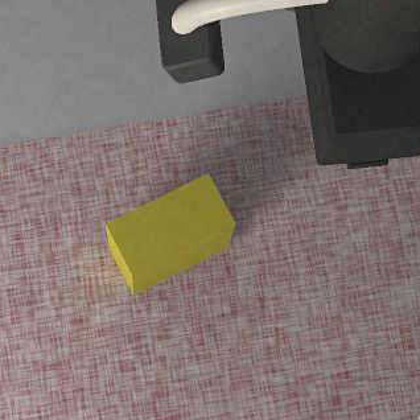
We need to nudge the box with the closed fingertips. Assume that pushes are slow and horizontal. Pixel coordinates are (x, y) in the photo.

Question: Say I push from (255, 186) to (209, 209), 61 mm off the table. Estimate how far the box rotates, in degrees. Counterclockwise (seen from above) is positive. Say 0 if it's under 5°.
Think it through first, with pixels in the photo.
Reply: In the photo, it goes mostly left.
The center of mass is at (169, 236). Projected to the push's height, it's at (170, 228).
The push's line passes through the center of mass.
Pushing left, through the center of mass, slides it with almost no turn.
Answer: 0
